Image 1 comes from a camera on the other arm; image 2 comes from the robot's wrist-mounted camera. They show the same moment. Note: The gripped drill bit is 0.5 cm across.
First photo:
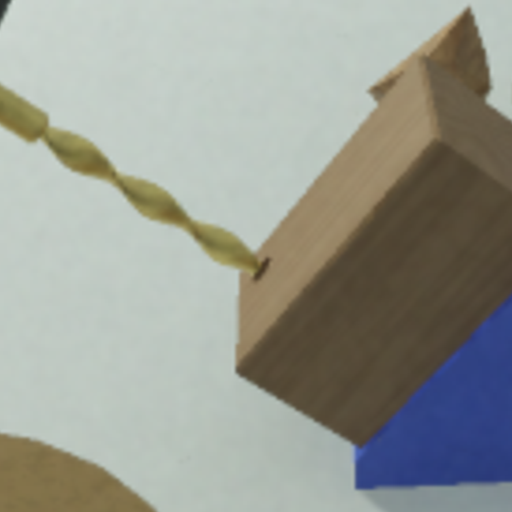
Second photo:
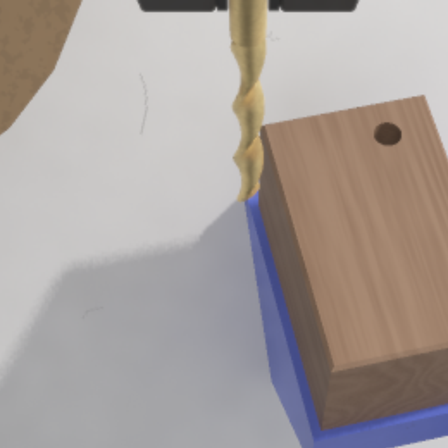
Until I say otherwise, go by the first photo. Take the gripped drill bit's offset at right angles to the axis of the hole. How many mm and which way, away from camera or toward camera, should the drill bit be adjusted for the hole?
32.9 mm away from the camera.
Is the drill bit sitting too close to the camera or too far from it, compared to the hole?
Too close
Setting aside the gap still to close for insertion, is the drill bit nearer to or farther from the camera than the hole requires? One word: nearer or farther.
nearer
